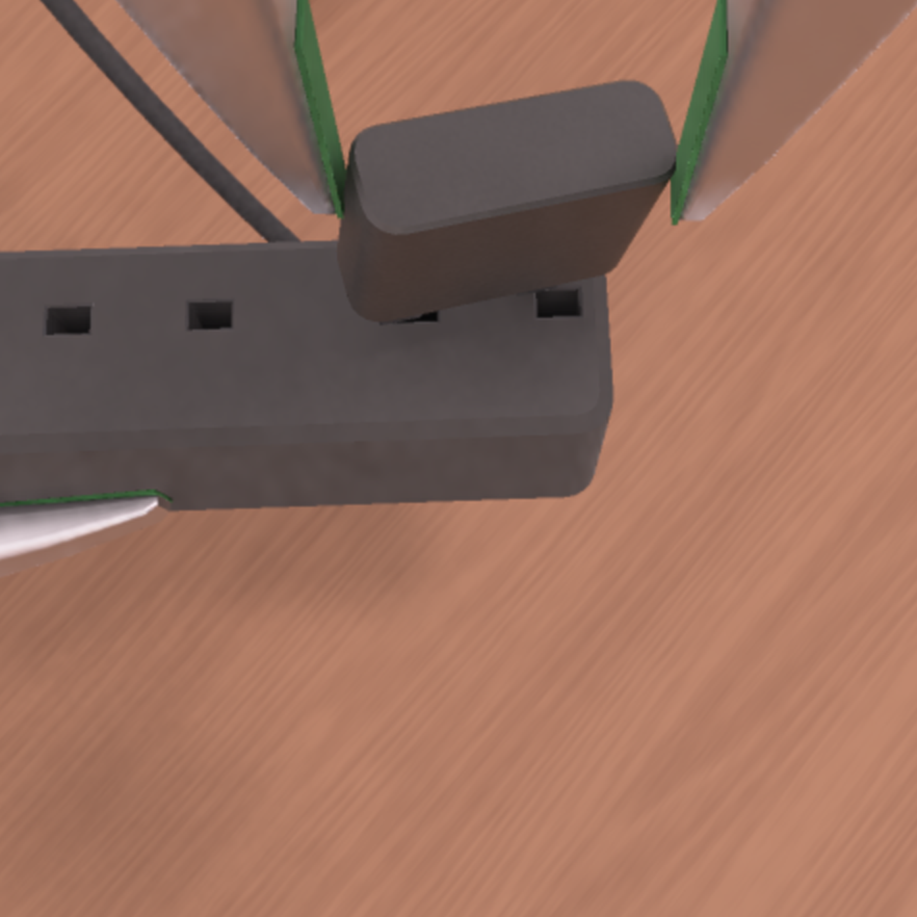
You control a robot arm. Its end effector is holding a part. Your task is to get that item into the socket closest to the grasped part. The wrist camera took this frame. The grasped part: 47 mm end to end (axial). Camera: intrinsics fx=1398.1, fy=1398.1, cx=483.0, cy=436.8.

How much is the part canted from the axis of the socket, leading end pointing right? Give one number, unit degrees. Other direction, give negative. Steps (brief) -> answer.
Leading end at [465, 295]
30 mm back along its center line: [496, 212]
If it were straight, that would be at [460, 210]
The difference has a component of 35.4 px right
At about 7.53 px/mm, that's 35.4 / 7.53 = 4.7 mm
Its back end leans asin(4.7 / 30) = 9° that way, so its leading end points left
Answer: -9

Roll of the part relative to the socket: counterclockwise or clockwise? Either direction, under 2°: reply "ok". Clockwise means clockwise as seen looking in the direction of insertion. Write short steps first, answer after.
Across its leading end, its midline runs from [376, 314] to [552, 277]
Matched to the socket, that would run from [373, 293] to [555, 298]
So it's rolled about 14° counterclockwise
Answer: counterclockwise

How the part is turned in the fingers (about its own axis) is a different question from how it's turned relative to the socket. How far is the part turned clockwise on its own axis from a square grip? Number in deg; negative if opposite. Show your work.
Across its leading end, its midline runs from [376, 314] to [552, 277]
Square in the fingers, that would run from [373, 288] to [555, 303]
So it's rolled about 17° counterclockwise
Answer: -17

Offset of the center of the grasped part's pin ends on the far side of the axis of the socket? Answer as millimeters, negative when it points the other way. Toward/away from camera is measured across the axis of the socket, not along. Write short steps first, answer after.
Leading end at [465, 295], socket at [487, 305]
Gap along the axis ≈ 2.3 mm
Pushed straight in, it lands at [465, 301]
Its miss has a component of 4.4 px away from the camera
Scale that way ≈ 6.03 px/mm
Offset = 4.4 / 6.03 = 0.7 mm
Answer: 0.7
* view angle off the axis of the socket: 22°
